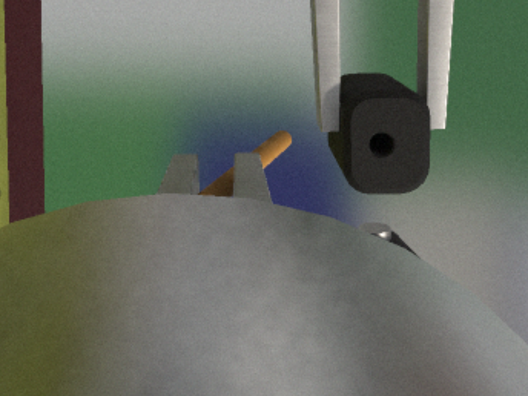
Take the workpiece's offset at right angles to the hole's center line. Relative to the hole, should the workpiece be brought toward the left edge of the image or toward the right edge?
It should be brought toward the right edge.
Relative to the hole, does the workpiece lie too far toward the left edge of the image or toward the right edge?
It lies too far toward the left edge.
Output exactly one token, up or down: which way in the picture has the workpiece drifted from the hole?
up
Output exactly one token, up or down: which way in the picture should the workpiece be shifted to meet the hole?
down
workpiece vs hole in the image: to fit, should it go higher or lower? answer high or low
low
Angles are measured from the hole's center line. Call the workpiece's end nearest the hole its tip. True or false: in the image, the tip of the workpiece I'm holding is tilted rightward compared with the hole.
True
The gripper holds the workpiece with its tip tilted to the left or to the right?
The tip is tilted to the right.
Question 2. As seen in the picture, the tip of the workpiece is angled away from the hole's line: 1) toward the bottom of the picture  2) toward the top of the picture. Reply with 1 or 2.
2
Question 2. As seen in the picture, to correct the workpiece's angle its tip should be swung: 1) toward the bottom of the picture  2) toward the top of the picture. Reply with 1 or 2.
1
